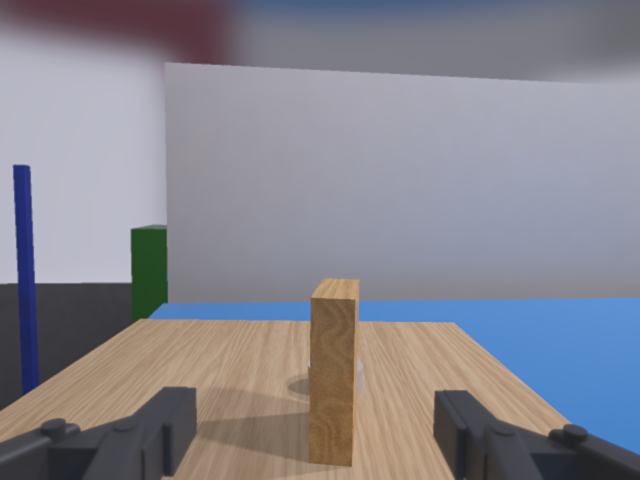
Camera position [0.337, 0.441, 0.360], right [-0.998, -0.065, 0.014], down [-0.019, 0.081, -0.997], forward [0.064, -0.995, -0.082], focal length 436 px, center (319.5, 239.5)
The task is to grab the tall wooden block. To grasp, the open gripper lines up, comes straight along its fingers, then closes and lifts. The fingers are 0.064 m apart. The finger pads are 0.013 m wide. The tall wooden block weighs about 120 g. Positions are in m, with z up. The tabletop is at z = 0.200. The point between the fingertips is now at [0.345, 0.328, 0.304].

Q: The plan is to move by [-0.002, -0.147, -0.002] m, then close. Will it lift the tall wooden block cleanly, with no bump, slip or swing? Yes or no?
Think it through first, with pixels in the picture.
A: Open fingertips: [284, 300] and [389, 301]
Their height above the table: 0.102 m
Way in: clear.
The fingers overlap it by 0.006 m from their tips.
Width at the pads: 0.026 m
Once gripped, the pads press on it head-on.
Weight: about 120 g
Center of mass: [336, 362]
The pads can hold that.
Answer: Yes
